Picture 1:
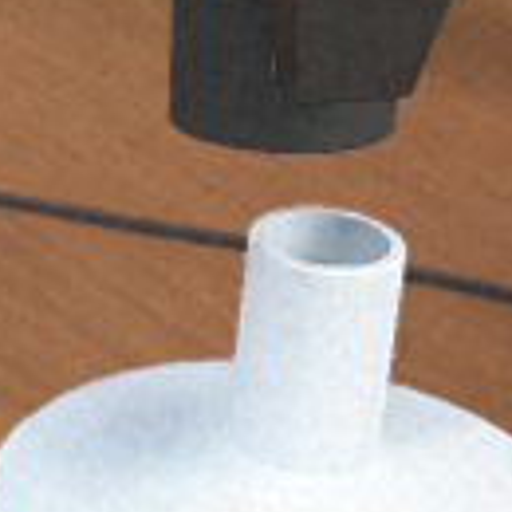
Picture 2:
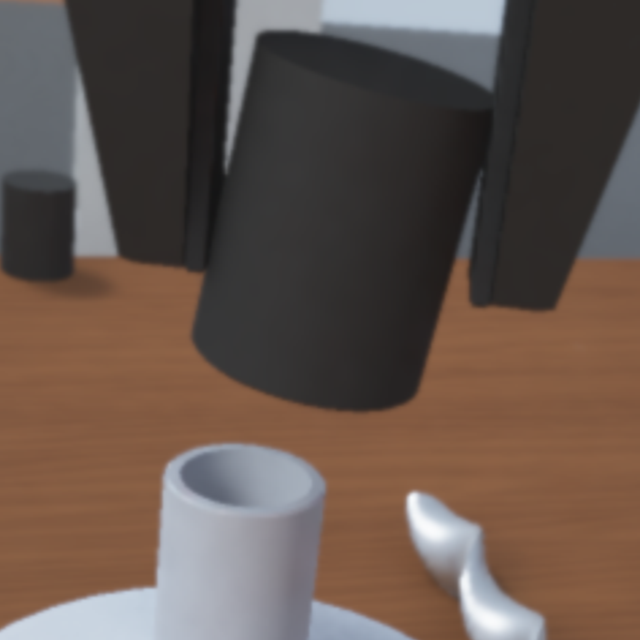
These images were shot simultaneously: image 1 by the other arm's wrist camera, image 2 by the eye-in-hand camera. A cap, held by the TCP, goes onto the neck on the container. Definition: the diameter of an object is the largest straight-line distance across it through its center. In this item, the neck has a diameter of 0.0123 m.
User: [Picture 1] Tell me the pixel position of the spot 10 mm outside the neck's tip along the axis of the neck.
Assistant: [342, 121]

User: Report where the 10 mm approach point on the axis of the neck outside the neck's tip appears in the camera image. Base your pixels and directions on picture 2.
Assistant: [257, 356]

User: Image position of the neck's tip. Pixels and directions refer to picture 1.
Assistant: [327, 238]

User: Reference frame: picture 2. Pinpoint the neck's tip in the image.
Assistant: [246, 477]

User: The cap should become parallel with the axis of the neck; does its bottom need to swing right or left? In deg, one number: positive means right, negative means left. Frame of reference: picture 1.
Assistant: -4.1

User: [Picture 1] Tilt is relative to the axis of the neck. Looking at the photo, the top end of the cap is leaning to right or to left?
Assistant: left

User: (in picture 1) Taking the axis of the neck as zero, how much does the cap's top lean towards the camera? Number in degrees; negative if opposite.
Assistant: -6.3

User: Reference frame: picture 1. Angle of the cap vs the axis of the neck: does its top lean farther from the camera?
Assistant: yes

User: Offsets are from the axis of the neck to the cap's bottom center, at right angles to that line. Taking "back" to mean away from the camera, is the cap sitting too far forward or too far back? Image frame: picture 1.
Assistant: too far back

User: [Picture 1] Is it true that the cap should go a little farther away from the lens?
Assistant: No

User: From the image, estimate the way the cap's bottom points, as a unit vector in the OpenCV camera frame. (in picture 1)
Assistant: [-0.02, 0.97, 0.24]

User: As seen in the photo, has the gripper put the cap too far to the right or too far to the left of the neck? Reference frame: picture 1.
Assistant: It has put it too far to the left.

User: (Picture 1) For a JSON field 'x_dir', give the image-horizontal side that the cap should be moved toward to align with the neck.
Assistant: right

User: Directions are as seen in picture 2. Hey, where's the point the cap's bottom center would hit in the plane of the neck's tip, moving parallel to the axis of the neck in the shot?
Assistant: [294, 462]

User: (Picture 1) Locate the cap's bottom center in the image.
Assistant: [281, 123]

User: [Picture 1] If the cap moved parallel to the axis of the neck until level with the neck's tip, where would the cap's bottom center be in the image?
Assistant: [269, 221]

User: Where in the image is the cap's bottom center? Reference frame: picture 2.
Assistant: [305, 362]

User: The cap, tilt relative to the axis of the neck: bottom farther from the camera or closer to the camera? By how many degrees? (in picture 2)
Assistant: 0.9° closer
